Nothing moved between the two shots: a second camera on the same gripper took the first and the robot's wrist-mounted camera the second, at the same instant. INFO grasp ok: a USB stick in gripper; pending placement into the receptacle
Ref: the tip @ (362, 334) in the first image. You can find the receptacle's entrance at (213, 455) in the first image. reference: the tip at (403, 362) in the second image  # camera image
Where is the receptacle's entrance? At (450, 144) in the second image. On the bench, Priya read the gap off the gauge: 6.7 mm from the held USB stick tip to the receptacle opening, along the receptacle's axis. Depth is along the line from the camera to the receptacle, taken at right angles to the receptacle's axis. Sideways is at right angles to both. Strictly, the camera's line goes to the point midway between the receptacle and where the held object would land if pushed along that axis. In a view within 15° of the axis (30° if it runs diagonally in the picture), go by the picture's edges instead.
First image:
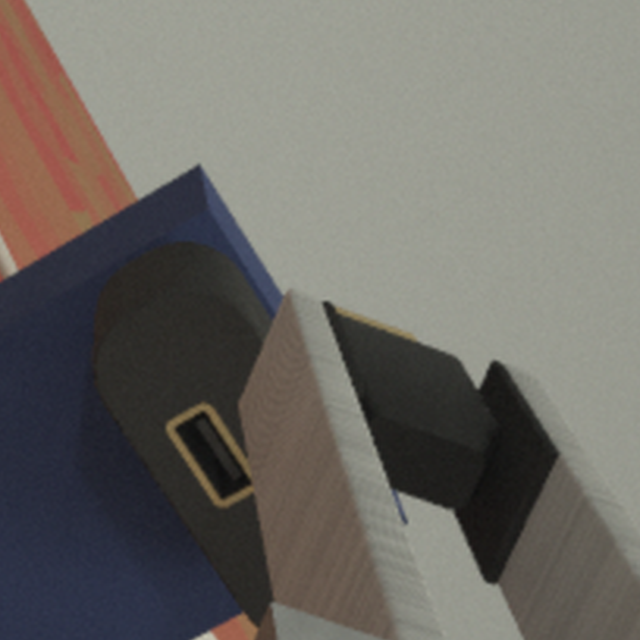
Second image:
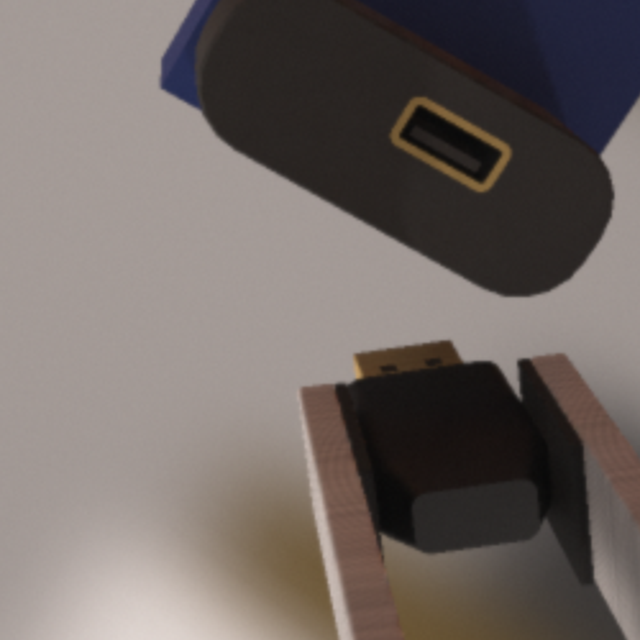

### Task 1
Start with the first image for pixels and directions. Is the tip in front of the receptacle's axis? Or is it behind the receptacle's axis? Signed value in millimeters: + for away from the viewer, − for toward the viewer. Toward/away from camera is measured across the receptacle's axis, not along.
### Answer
-14.6

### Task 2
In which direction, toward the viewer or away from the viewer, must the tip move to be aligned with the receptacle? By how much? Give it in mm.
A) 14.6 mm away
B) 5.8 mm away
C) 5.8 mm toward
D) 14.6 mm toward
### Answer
A

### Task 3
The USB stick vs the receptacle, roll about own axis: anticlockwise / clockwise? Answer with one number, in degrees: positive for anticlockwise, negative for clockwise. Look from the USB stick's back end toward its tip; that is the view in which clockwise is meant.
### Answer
38

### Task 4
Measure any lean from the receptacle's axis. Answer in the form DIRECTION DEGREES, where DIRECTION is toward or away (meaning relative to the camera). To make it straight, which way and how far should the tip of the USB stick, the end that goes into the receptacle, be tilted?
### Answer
toward 3

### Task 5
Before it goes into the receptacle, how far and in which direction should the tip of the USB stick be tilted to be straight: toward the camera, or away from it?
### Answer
3° toward the camera
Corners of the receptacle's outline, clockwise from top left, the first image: (172, 427), (204, 409), (253, 483), (221, 501)
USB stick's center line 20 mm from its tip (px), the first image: (389, 398)
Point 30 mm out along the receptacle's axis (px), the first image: (230, 587)
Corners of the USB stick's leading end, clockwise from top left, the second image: (352, 352), (450, 338), (454, 372), (356, 386)
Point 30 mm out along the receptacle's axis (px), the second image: (507, 214)
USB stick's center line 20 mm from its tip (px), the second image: (439, 439)
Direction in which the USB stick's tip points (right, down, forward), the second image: [-0.03, -0.26, 0.97]
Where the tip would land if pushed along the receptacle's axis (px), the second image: (395, 342)
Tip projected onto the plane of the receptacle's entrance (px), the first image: (353, 313)

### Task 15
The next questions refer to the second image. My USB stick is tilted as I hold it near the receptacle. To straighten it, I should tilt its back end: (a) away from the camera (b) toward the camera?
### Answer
b
